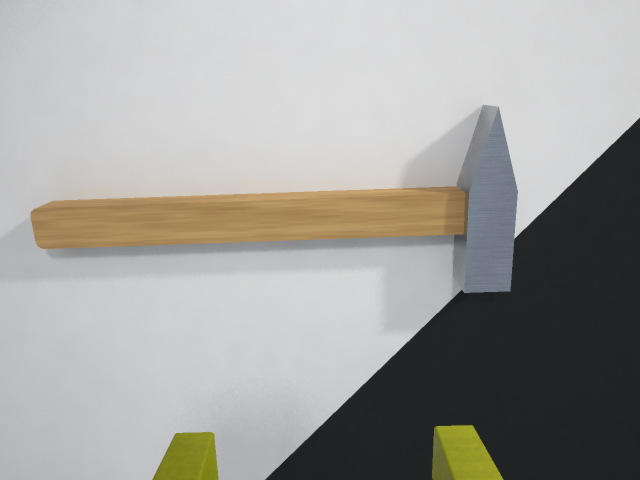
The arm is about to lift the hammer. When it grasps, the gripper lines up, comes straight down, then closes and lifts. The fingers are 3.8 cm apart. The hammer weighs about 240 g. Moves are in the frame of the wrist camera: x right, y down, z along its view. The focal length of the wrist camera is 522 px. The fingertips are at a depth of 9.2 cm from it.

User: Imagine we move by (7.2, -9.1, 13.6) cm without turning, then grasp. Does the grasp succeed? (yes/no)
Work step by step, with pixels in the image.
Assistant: Open fingertips: (442, 118) and (530, 116)
Their height above the table: 0.3 cm
Way in: clear.
The fingers overlap it by 1.7 cm from their tips.
Width at the pads: 0.5 cm
Once gripped, the pads press on it about 15° from head-on.
Weight: about 240 g
Center of mass: (452, 216), 4.5 cm horizontally from the middle of where it's gripped
The pads can hold that.
Answer: yes

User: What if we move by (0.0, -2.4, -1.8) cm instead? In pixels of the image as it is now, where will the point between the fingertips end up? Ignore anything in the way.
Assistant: (326, 338)

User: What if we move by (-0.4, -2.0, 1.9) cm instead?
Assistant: (305, 323)

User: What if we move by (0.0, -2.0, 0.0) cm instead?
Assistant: (324, 339)
